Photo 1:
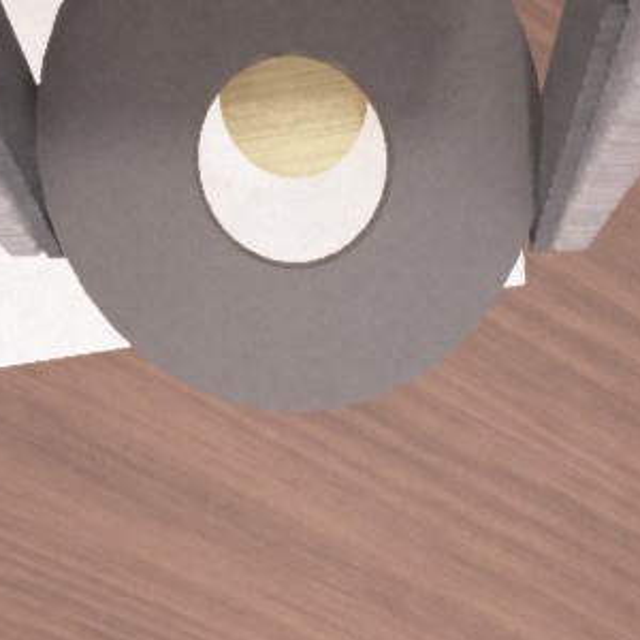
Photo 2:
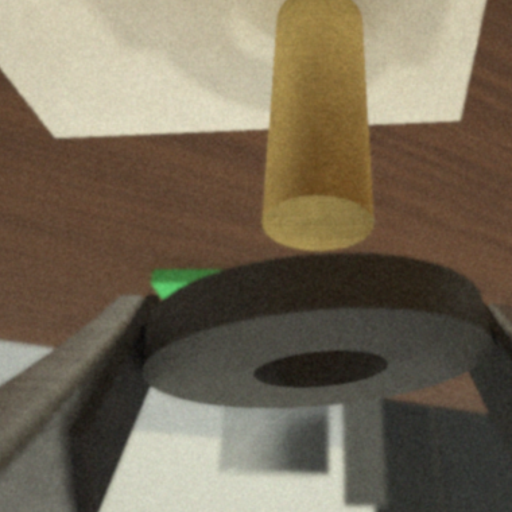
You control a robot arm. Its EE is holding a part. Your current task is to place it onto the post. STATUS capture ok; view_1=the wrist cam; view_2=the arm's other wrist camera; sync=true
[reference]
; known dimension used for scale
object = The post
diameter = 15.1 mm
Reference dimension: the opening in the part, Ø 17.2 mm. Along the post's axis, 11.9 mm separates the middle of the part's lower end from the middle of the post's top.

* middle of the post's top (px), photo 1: x=293, y=97
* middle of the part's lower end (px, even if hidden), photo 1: x=293, y=163
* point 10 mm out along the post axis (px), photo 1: x=286, y=92
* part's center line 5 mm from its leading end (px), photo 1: x=294, y=164
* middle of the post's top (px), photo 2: x=318, y=225
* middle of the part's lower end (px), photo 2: x=318, y=324
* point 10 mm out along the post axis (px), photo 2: x=317, y=294
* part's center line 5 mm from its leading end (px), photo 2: x=321, y=362
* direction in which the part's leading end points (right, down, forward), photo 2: [-0.08, -0.85, 0.52]
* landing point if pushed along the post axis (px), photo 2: x=318, y=245
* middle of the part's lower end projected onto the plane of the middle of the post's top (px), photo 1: x=299, y=161
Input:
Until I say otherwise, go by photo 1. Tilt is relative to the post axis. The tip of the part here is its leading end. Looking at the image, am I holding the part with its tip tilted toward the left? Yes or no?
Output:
Yes
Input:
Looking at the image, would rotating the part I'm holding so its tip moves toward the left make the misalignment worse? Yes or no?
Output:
Yes
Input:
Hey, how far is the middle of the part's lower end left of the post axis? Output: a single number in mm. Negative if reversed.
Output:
-0.5
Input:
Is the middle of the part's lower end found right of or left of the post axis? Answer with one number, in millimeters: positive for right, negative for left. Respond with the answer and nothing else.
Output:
0.5
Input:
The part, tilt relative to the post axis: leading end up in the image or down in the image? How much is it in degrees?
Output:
0°
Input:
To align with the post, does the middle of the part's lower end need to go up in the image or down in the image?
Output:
up
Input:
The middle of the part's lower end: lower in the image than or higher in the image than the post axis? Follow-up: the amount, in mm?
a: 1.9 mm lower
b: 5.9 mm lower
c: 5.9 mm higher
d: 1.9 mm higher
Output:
b
